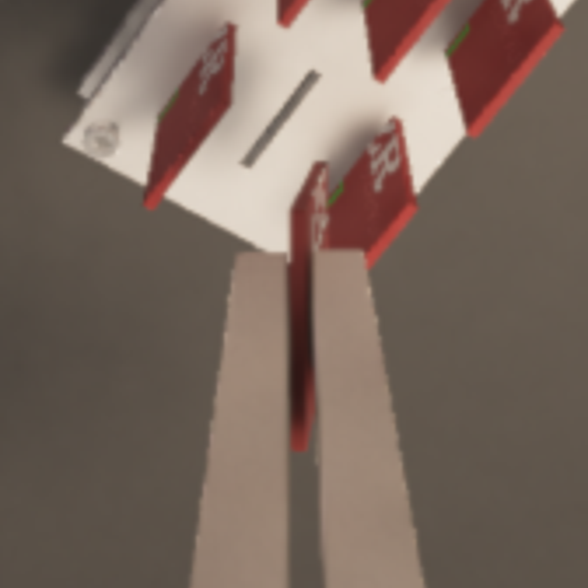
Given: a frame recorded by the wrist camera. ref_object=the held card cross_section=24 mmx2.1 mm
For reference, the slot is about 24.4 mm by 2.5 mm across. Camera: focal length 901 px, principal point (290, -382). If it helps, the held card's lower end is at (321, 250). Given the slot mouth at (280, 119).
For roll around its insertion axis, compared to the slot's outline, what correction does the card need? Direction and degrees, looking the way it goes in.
Clockwise 35°

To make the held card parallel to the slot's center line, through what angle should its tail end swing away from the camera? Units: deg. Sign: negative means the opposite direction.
34

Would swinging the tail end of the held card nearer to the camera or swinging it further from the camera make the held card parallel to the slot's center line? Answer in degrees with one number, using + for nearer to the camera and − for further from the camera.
-34

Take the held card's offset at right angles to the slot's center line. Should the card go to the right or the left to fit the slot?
It should go to the left.

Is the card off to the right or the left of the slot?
It's off to the right.

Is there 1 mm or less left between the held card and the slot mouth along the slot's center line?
no

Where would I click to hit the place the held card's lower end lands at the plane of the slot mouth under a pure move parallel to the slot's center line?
(314, 112)

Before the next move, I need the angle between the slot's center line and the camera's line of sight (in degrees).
41°

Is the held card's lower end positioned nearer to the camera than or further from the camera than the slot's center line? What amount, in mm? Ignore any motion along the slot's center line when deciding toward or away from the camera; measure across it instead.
nearer, 1 mm

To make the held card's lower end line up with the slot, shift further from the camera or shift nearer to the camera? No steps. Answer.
further

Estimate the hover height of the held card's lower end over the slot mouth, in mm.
29 mm

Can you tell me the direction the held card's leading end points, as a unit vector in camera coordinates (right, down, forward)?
[0.13, 0.36, 0.92]

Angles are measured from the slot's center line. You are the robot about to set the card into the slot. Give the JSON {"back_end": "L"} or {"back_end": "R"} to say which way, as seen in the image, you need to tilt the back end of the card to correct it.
{"back_end": "R"}

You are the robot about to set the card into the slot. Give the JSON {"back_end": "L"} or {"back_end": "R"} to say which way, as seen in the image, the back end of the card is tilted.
{"back_end": "L"}

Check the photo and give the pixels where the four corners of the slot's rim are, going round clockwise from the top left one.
(311, 68), (322, 74), (250, 169), (238, 163)

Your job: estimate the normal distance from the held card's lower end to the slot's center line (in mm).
6 mm
